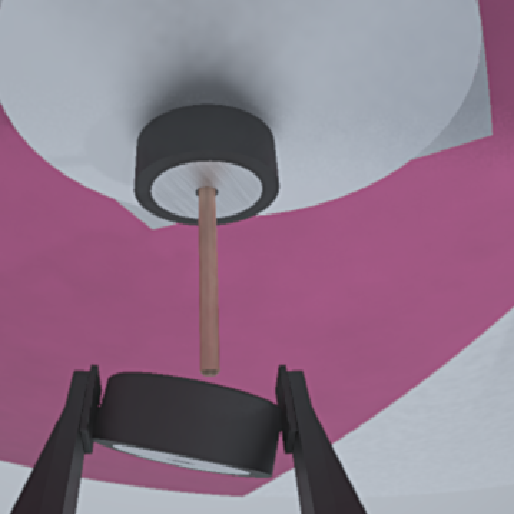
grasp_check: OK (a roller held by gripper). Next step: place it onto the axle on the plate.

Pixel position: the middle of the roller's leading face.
(195, 397)

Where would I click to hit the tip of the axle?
(210, 375)

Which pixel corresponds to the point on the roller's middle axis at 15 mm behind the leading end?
(181, 459)

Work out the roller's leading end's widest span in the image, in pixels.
178 px

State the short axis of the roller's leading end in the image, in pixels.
32 px

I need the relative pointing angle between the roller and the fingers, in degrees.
31°

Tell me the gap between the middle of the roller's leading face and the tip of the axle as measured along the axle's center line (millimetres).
6 mm

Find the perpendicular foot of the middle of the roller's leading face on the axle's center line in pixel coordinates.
(210, 399)

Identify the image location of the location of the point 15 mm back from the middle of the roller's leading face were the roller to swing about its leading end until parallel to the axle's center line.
(195, 461)

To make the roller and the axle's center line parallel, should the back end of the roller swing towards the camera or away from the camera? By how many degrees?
away, 1°

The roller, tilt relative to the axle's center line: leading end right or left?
right

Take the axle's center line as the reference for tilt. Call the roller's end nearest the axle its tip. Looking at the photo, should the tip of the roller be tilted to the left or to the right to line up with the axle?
To the left.

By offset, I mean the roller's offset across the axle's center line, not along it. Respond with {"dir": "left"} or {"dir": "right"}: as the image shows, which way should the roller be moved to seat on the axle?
{"dir": "right"}

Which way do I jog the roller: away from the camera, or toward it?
away

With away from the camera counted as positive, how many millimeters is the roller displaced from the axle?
-3 mm
